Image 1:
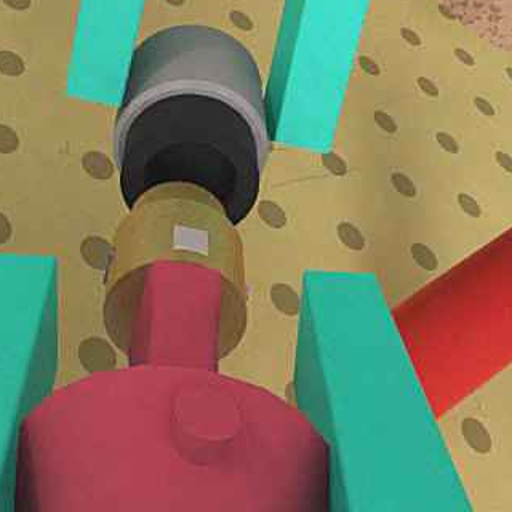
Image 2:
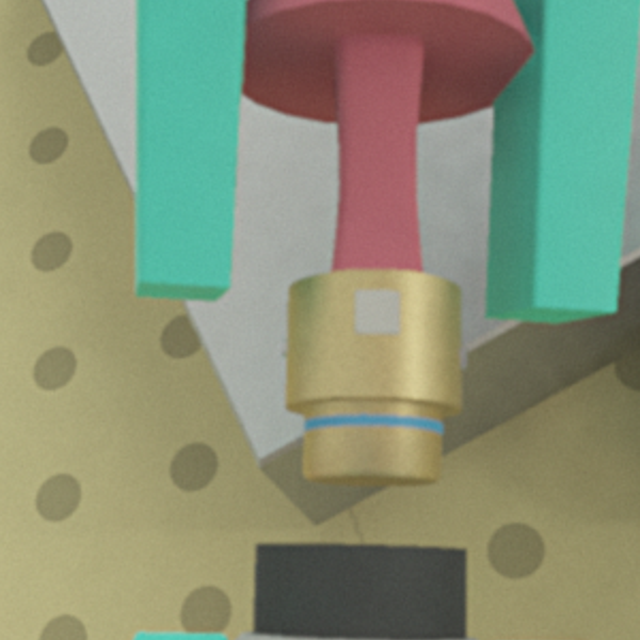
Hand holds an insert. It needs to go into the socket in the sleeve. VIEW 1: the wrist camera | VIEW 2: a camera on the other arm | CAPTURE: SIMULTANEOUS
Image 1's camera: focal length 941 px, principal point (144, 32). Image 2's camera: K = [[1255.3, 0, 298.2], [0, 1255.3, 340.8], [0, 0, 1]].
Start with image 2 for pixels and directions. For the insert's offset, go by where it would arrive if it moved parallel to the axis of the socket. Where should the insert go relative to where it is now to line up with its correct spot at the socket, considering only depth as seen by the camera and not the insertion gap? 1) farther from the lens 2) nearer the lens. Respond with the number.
2

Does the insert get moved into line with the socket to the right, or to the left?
left

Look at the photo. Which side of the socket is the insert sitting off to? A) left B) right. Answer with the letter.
B
